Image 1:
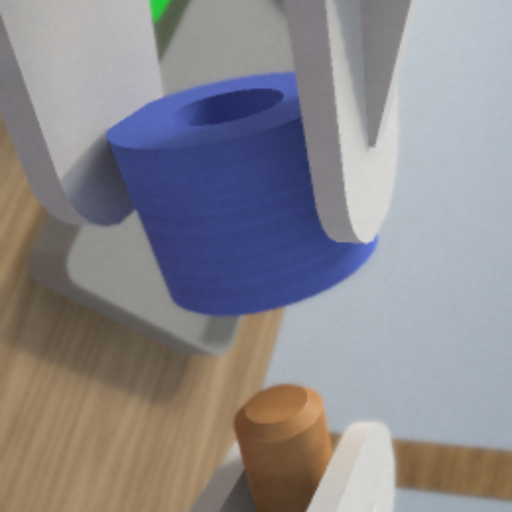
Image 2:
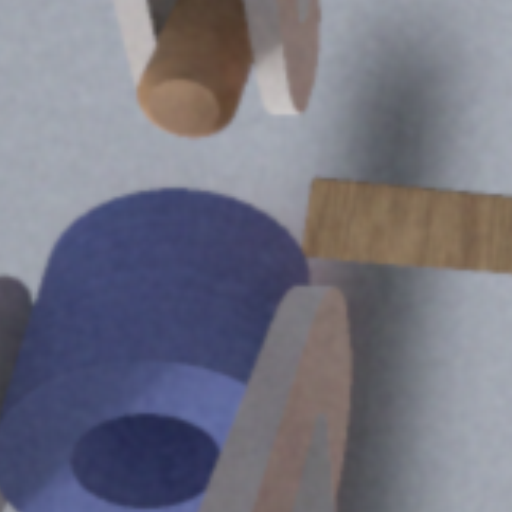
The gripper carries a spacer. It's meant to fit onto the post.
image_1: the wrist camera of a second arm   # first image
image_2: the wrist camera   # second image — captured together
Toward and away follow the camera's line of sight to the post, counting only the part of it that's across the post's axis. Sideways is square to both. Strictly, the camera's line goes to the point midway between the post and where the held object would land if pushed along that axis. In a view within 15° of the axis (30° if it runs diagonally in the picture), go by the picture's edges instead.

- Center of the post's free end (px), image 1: (276, 403)
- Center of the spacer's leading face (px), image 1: (277, 261)
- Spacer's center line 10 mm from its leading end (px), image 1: (244, 156)
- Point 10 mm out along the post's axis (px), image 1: (253, 305)
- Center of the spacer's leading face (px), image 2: (181, 281)
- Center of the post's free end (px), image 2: (183, 107)
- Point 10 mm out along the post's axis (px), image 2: (144, 203)
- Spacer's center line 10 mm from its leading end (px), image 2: (158, 401)
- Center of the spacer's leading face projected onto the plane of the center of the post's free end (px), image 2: (212, 190)
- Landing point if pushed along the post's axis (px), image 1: (296, 347)

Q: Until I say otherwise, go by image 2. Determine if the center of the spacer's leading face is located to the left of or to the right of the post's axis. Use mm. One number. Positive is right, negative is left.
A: 4

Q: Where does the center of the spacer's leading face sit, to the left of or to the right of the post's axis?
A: Right

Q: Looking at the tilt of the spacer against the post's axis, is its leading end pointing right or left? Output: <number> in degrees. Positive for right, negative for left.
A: -6

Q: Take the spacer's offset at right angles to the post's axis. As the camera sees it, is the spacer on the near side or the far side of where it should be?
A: the far side

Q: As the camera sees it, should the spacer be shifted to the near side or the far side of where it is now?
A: the near side

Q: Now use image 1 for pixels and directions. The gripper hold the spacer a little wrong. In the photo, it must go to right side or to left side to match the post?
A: Left side

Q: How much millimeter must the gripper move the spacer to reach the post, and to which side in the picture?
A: 3 mm to the left
